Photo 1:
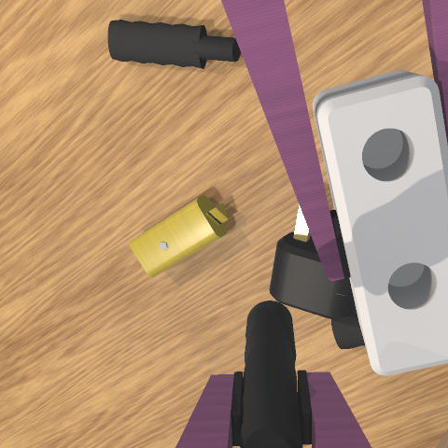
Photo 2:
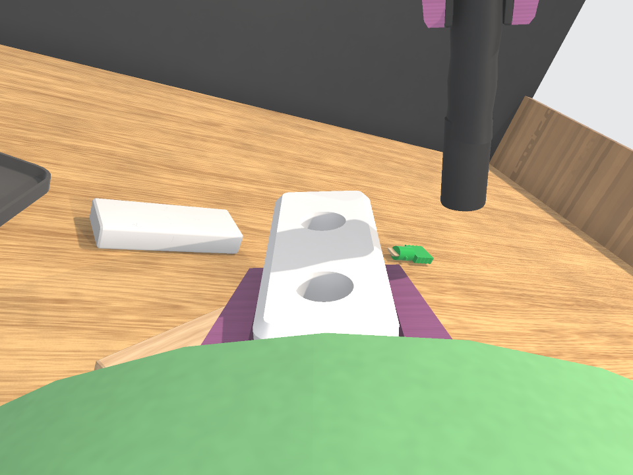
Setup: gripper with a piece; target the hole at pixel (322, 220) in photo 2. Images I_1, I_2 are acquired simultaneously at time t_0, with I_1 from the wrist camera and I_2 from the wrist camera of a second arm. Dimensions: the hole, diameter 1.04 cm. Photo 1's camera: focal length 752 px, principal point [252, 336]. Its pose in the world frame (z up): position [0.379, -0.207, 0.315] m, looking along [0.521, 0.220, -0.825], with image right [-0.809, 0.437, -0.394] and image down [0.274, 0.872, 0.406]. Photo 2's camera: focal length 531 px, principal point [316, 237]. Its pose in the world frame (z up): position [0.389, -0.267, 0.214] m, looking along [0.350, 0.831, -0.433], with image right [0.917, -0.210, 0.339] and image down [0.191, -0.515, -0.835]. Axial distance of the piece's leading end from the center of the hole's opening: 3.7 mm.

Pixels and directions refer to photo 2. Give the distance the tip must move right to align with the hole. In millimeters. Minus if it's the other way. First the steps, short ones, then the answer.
Tip at [462, 203], hole at [322, 220]
Gap along the axis ≈ 3.7 mm
Pushed straight in, it lands at [461, 218]
Its miss has a component of 138.1 px right
Scale that way ≈ 4.49 px/mm
Offset = 138.1 / 4.49 = 30.8 mm
So: -30.8
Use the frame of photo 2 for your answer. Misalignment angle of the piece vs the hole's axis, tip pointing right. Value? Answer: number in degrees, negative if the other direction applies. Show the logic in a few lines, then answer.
Tip at [462, 203]
30 mm back along its center line: [472, 61]
If it were straight, that would be at [476, 61]
The difference has a component of 3.9 px left
At about 5.26 px/mm, that's 3.9 / 5.26 = 0.7 mm
Its rear end leans asin(0.7 / 30) = 1° that way, so its tip points right
So: 1
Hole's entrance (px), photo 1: [412, 286]
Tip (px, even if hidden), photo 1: [269, 321]
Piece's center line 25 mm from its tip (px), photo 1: [271, 369]
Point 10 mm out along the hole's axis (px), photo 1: [420, 301]
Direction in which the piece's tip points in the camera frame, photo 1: [0.01, -0.37, 0.93]
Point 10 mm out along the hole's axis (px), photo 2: [321, 178]
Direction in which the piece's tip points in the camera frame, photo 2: [0.05, 0.90, 0.44]
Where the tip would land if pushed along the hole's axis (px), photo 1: [269, 315]
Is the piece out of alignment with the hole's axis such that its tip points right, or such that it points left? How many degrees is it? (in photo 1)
1° left
